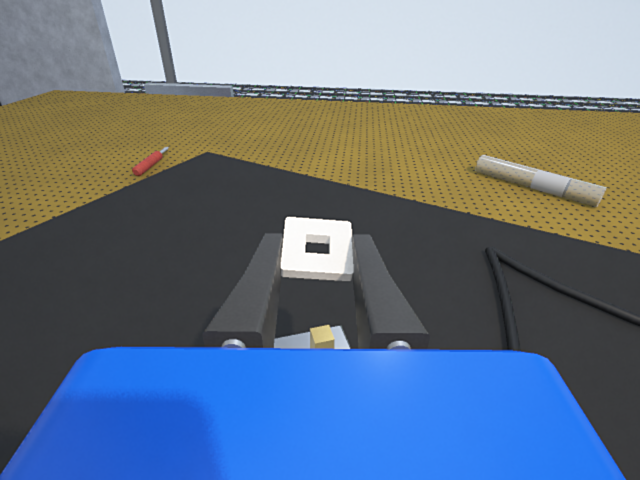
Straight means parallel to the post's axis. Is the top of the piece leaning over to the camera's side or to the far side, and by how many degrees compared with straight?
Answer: To the camera's side, 15 degrees.

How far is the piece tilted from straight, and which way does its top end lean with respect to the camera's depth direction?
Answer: 15 degrees, top end toward the camera

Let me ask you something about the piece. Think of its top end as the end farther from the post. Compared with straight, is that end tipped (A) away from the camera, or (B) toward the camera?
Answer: B

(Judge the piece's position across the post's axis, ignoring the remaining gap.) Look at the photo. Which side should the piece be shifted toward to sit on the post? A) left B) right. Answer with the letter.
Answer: B

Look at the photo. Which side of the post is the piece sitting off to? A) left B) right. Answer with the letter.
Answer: A

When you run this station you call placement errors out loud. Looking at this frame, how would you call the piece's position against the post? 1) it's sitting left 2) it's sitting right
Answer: 1

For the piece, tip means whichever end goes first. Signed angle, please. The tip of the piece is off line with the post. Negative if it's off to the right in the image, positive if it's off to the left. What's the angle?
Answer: 5°

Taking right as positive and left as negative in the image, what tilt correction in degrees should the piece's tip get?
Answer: 5°

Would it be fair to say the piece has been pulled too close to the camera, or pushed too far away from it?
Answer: pushed

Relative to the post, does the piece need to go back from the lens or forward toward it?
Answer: Forward toward the lens, 8.2 mm.

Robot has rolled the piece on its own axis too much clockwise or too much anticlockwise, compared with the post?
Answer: clockwise

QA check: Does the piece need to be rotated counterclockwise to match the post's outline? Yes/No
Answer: Yes
